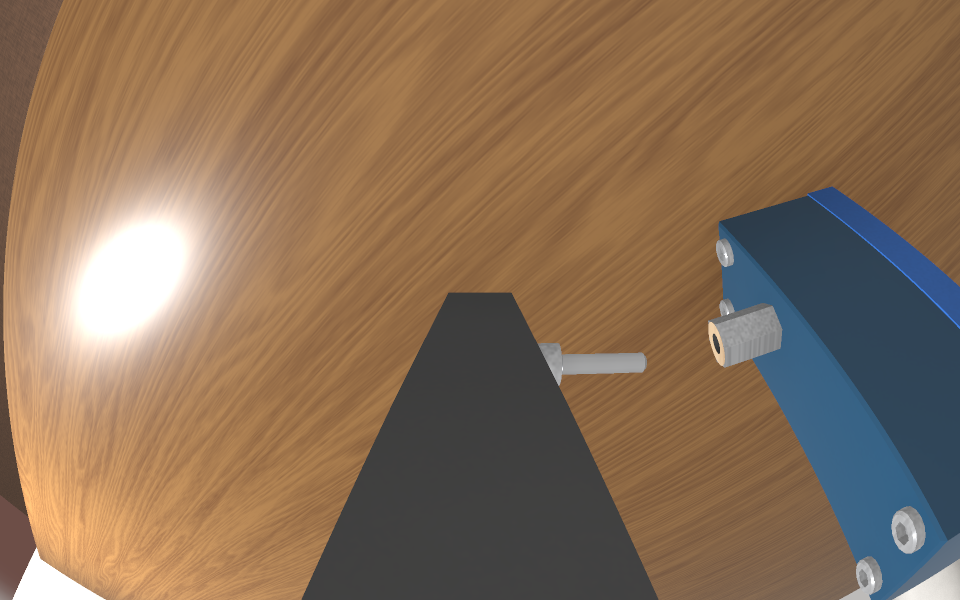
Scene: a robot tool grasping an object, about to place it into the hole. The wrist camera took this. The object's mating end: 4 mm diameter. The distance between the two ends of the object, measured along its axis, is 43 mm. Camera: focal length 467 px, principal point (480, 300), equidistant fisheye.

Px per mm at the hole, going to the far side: 1.2
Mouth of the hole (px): (716, 343)
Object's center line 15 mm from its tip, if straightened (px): (574, 382)
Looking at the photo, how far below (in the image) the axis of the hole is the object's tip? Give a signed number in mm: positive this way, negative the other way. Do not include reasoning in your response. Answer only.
-0.7
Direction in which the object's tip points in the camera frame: [1.00, 0.00, 0.00]
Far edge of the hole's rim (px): (714, 344)
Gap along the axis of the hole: 15.6 mm
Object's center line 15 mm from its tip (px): (573, 364)
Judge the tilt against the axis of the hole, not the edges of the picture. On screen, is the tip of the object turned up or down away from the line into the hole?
down
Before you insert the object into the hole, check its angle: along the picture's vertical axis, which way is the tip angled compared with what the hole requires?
Down
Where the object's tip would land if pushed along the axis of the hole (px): (714, 340)
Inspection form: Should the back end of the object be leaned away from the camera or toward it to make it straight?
The back end should be leaned 15° away from the camera.
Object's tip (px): (644, 362)
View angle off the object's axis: 70°
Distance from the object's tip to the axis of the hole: 1.1 mm
